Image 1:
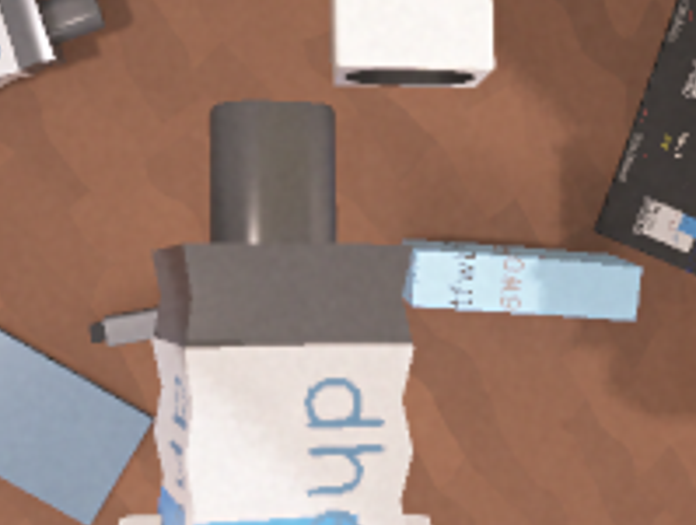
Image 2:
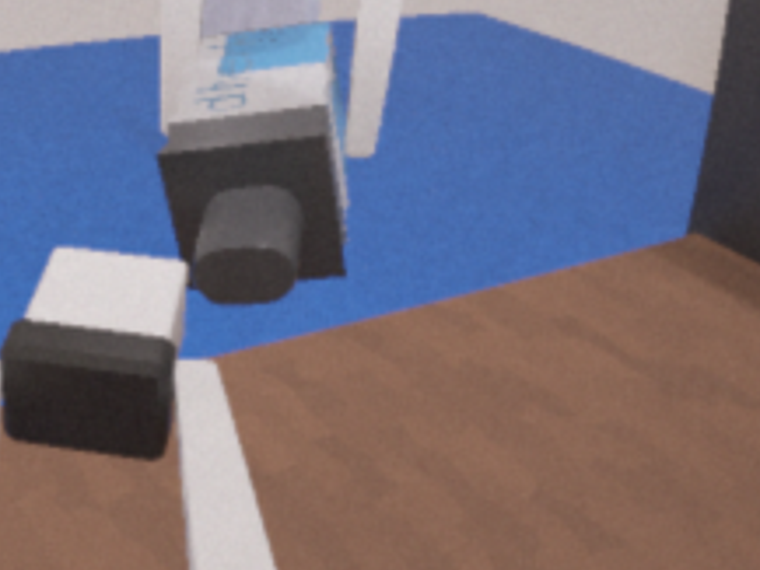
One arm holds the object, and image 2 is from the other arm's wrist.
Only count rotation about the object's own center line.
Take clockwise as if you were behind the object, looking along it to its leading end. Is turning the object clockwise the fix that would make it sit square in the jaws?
no

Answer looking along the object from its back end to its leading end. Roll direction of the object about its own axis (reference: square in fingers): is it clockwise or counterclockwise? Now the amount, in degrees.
clockwise, 14 degrees
